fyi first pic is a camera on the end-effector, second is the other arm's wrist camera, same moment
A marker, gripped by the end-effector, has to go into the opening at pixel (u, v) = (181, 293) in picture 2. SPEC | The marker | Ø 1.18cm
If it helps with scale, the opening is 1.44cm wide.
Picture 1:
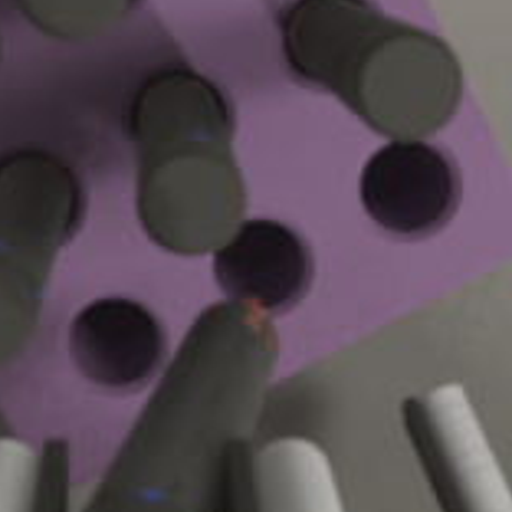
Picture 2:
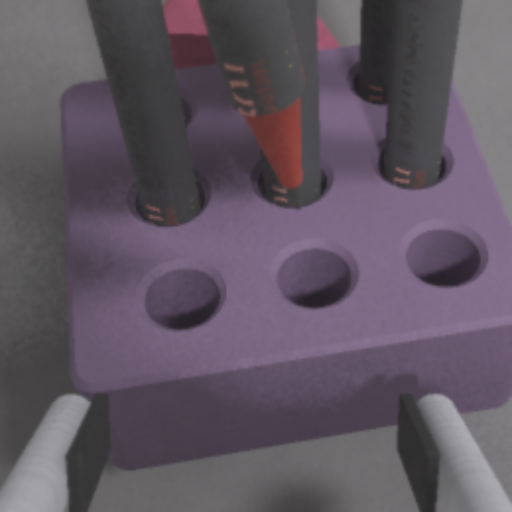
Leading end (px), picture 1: [253, 299]
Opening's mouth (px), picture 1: [113, 344]
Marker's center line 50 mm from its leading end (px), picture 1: [207, 401]
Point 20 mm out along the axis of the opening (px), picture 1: [110, 379]
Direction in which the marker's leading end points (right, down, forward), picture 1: [0.10, -0.27, 0.96]
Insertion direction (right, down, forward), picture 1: [-0.06, -0.26, 0.96]
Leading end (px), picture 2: [298, 207]
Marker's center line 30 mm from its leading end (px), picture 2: [259, 62]
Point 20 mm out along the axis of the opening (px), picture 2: [163, 223]
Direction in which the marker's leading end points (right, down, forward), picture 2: [0.18, 0.57, 0.80]
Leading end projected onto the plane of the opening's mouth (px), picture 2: [302, 274]
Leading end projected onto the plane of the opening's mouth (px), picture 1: [245, 272]

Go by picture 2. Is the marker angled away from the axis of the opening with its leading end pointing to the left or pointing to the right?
Right

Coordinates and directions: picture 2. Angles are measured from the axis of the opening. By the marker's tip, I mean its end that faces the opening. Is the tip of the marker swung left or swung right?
It's swung right.

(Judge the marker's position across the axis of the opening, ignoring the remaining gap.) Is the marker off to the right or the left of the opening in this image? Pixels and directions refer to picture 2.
The right

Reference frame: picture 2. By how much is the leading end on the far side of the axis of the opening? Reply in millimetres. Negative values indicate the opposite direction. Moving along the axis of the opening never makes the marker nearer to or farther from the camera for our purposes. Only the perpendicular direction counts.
1

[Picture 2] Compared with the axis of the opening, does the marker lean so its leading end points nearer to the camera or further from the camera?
Nearer

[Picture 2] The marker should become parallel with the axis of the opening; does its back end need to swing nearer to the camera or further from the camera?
Nearer

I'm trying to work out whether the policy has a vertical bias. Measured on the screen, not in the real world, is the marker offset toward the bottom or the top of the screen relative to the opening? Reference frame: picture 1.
Top

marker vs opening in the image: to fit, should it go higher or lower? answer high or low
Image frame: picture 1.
low
